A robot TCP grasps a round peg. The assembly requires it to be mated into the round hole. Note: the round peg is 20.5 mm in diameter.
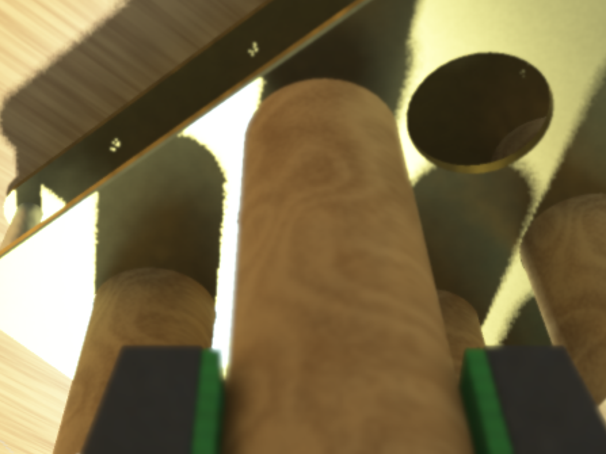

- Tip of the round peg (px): [321, 146]
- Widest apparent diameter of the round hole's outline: 150 px
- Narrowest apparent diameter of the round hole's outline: 118 px
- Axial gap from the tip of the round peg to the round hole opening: 9.3 mm
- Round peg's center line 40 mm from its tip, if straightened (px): [342, 428]
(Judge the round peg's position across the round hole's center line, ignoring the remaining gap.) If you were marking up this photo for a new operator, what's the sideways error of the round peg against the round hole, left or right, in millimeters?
Left, 21.7 mm
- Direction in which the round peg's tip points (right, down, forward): [0.00, -0.49, 0.87]
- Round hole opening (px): [479, 115]
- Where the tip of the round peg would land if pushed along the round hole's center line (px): [318, 106]
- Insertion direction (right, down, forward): [0.00, -0.49, 0.87]
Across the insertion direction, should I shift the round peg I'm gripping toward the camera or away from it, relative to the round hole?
I should shift it away from the camera.
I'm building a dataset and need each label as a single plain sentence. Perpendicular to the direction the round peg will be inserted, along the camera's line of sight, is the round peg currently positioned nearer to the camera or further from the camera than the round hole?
It is positioned nearer to the camera.
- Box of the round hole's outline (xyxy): [405, 51, 553, 173]
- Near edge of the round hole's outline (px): [468, 54]
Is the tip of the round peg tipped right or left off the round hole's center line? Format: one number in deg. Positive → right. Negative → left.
-0.1
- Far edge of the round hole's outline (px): [489, 171]
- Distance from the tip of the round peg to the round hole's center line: 22.9 mm
